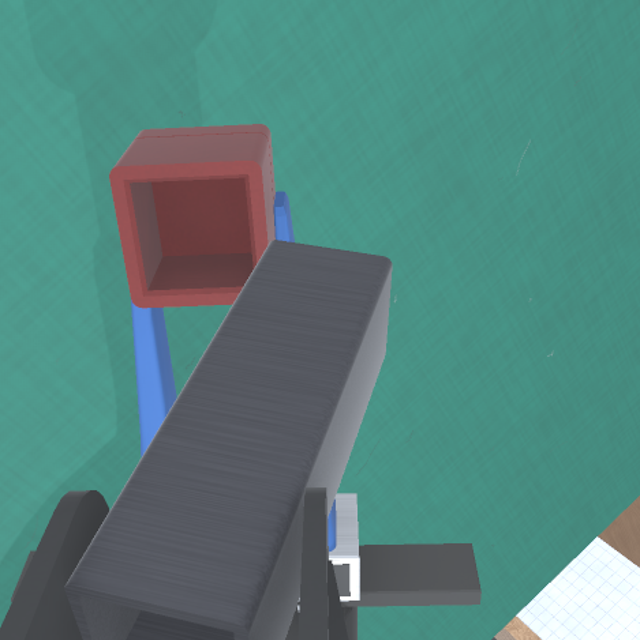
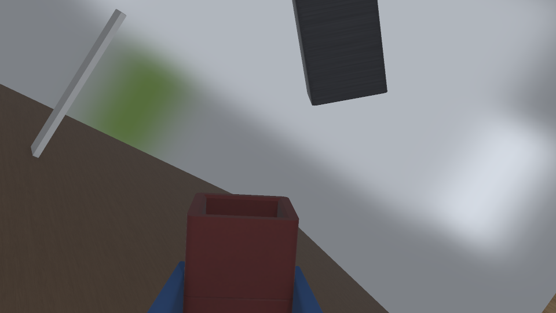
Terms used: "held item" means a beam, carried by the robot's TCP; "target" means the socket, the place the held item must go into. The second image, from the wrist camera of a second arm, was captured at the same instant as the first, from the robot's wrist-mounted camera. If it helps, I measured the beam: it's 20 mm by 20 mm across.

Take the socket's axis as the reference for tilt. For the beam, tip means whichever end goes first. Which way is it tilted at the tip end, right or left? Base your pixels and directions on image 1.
right
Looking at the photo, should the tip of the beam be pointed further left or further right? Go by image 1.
It should be pointed further left.
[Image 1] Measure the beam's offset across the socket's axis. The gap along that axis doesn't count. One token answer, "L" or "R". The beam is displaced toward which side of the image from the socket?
R
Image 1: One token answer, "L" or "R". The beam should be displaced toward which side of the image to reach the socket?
L
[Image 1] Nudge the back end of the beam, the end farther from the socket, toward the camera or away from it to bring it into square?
Toward the camera
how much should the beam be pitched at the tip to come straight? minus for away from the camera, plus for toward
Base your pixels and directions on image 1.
-14°
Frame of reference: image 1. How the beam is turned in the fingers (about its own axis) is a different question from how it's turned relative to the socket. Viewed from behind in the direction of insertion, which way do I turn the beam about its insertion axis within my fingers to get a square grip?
Anticlockwise
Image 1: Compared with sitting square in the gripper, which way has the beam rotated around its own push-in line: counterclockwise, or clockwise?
It has rotated clockwise, by 2 degrees.
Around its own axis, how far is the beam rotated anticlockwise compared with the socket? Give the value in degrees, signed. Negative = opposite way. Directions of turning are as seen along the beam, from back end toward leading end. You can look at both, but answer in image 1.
-5
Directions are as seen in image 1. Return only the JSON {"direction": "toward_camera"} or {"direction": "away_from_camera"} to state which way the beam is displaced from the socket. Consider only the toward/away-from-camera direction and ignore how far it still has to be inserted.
{"direction": "toward_camera"}
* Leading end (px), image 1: [328, 301]
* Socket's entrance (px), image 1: [193, 237]
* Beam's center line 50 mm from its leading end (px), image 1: [225, 526]
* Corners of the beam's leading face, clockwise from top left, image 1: [268, 238], [393, 257], [385, 360], [271, 340]
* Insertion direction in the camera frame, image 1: [0.01, -0.54, 0.84]
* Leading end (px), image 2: [344, 92]
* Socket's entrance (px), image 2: [243, 205]
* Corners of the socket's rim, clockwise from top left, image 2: [206, 195], [278, 198], [285, 216], [200, 213]
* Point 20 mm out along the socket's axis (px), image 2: [247, 134]
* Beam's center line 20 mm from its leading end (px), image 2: [334, 19]
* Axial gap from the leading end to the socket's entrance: 33.5 mm
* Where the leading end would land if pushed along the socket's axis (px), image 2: [334, 209]
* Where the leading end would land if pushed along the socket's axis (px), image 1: [329, 231]
